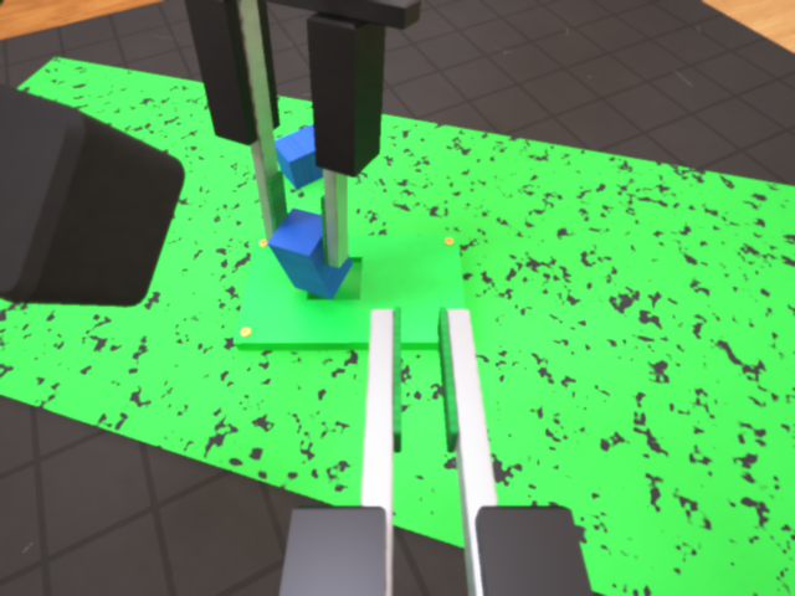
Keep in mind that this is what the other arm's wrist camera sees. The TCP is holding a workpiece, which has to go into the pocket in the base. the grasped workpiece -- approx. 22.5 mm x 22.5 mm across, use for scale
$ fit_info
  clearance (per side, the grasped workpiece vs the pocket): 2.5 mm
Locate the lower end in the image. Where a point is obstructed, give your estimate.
(323, 275)
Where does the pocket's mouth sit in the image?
(335, 277)
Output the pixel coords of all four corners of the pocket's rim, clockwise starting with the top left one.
(311, 257), (362, 256), (360, 299), (306, 300)
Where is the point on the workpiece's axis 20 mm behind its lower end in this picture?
(311, 252)
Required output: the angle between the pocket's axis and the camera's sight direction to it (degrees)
35.7 degrees
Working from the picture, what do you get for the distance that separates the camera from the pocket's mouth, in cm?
24.4 cm
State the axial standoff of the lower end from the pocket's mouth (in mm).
6.3 mm
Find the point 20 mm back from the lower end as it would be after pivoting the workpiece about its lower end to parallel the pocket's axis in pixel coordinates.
(317, 251)
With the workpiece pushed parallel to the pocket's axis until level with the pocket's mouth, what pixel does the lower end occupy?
(325, 282)
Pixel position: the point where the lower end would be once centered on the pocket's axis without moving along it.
(333, 270)
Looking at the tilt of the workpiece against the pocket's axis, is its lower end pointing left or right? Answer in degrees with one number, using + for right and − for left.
7.6
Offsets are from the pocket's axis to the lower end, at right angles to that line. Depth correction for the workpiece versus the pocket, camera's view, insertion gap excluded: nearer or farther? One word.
farther
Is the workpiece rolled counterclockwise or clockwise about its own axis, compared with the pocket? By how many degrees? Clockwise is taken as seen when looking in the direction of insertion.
Clockwise, 24.2 degrees
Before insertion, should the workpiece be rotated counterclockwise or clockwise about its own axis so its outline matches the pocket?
Counterclockwise
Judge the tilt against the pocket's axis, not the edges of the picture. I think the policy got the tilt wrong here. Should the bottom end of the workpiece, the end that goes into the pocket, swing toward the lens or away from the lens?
away
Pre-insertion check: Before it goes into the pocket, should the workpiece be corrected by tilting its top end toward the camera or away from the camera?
Its top end should be tilted 2.3° toward the camera.
